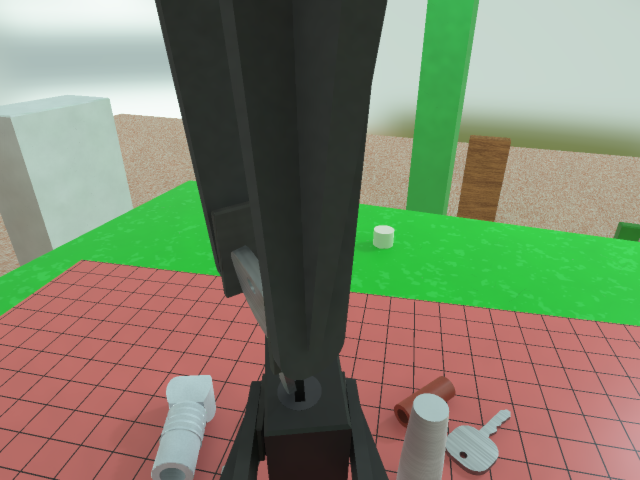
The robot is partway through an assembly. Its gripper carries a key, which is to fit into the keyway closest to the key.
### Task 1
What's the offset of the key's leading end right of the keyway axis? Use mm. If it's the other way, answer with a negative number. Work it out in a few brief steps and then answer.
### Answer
Leading end at x=289, y=388, keyway at x=299, y=390
Gap along the axis ≈ 1.4 mm
Pushed straight in, it lands at x=289, y=391
Its miss has a component of 10.3 px left
Scale that way ≈ 3.52 px/mm
Offset = 10.3 / 3.52 = 2.9 mm
Answer: -2.9

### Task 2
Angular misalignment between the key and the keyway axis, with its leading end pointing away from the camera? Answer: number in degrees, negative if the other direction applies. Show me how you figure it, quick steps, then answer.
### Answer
Leading end at x=289, y=388
50 mm back along its center line: x=253, y=267
If it were straight, that would be at x=281, y=241
The difference has a component of 21.3 px toward the camera
At about 2.75 px/mm, that's 21.3 / 2.75 = 7.7 mm
Its rear end leans asin(7.7 / 50) = 9° that way, so its leading end points away from the camera
Answer: 9

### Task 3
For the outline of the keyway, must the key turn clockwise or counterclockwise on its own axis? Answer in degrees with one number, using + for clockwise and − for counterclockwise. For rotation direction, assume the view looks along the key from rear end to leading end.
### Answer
25
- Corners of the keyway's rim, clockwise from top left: x=293, y=380, x=303, y=379, x=305, y=401, x=295, y=402
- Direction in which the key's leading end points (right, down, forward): [0.09, 0.73, 0.68]
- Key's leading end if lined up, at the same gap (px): x=299, y=387
